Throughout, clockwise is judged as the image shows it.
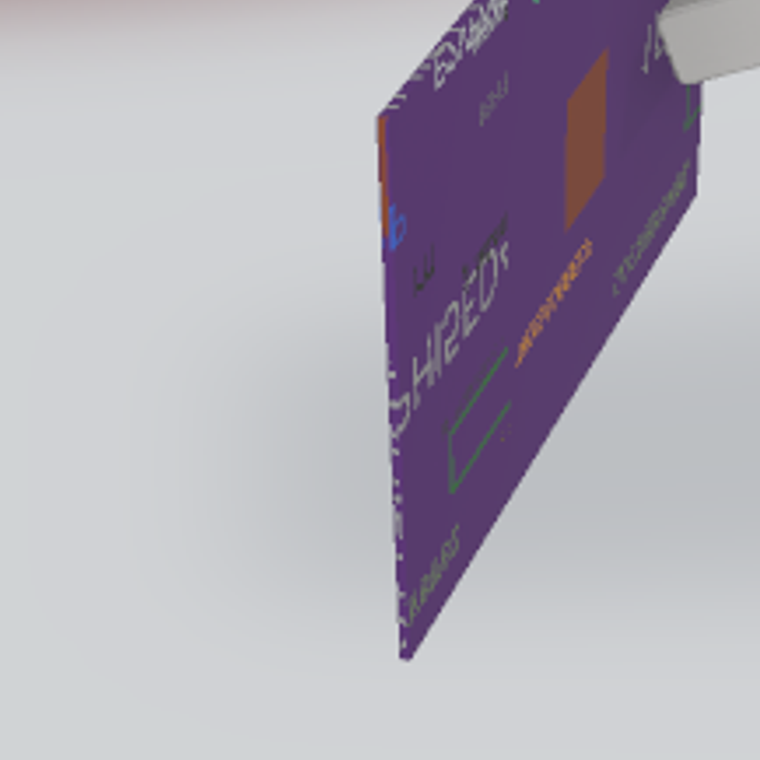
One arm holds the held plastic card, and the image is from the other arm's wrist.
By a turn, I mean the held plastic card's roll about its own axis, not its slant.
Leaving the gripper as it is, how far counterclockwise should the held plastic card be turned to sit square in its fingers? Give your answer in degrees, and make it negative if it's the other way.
19.7
